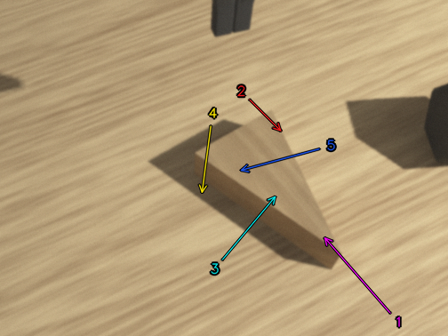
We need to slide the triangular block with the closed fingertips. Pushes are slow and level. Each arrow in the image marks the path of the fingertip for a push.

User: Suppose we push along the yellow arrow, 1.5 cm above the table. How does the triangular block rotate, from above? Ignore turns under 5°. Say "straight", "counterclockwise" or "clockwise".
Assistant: counterclockwise
